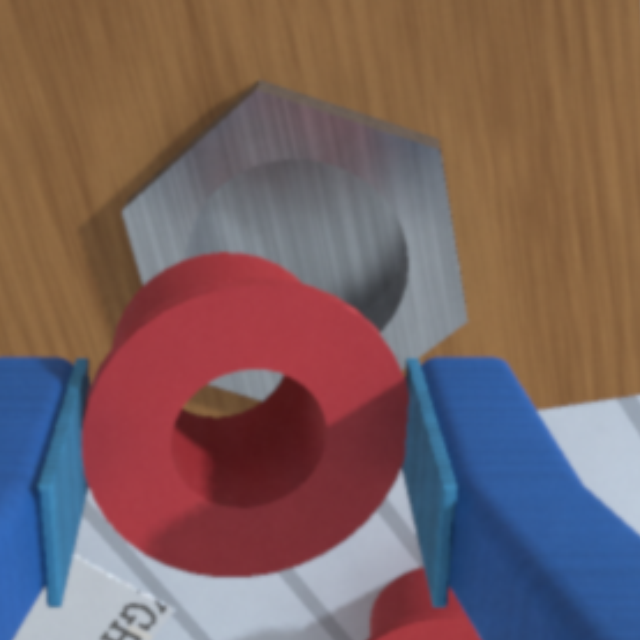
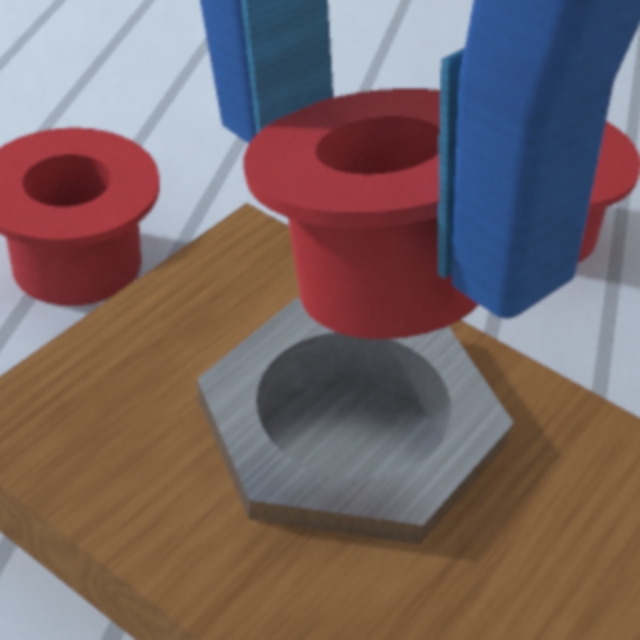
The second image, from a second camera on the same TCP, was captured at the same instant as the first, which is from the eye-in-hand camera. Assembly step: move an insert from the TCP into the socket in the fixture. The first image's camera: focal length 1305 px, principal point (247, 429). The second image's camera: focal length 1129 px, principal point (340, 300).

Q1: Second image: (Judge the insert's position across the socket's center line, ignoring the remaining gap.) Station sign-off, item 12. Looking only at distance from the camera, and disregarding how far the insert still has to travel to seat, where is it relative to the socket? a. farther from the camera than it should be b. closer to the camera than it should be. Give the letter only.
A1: b
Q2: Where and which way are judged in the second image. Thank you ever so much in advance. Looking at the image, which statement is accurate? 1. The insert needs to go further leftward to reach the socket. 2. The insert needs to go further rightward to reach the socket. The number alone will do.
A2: 1
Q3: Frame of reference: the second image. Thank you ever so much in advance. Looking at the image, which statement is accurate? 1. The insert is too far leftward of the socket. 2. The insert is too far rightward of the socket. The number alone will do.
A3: 2
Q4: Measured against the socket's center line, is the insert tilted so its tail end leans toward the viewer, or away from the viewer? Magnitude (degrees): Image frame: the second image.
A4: 9° away
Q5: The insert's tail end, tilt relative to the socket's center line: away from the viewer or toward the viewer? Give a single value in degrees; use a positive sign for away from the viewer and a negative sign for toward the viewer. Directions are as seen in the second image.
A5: 9
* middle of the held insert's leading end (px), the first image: (220, 355)
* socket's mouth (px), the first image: (296, 267)
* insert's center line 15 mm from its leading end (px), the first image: (241, 416)
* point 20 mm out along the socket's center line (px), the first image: (288, 331)
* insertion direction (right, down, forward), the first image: [0.08, -0.50, 0.86]
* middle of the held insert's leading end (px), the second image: (394, 283)
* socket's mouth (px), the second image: (354, 400)
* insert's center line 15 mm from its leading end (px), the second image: (384, 182)
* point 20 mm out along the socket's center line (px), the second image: (364, 307)
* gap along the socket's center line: 31.1 mm
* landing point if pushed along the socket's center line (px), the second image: (374, 436)
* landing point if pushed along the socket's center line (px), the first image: (243, 250)
